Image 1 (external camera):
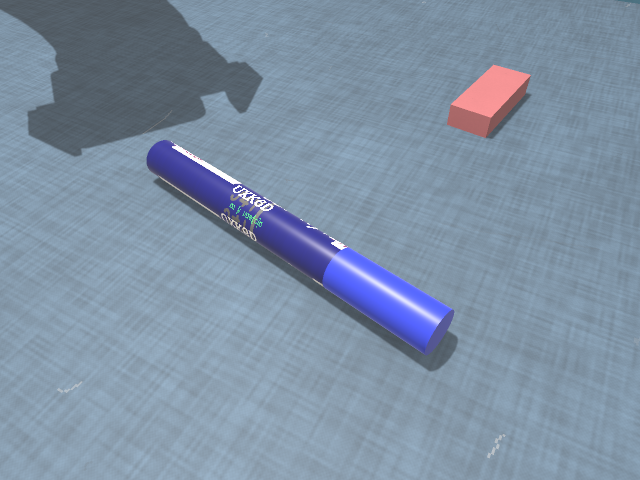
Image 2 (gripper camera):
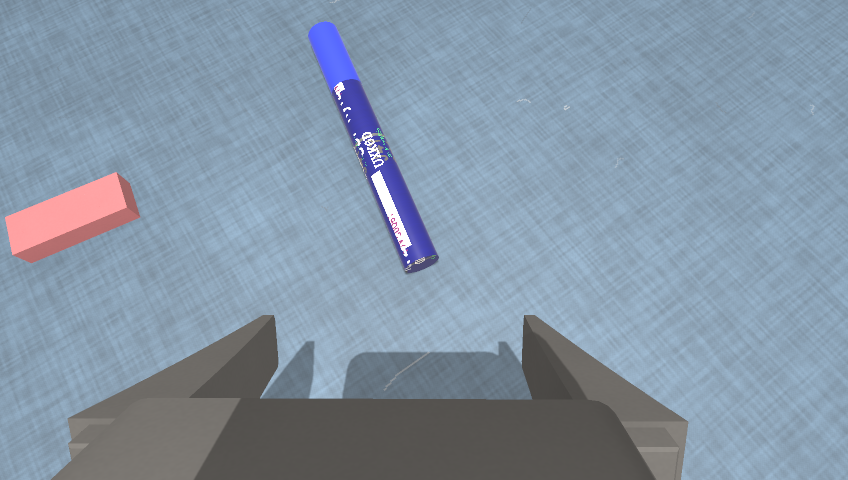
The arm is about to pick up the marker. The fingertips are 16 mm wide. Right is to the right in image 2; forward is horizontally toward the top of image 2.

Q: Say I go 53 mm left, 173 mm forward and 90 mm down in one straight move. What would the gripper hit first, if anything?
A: The table
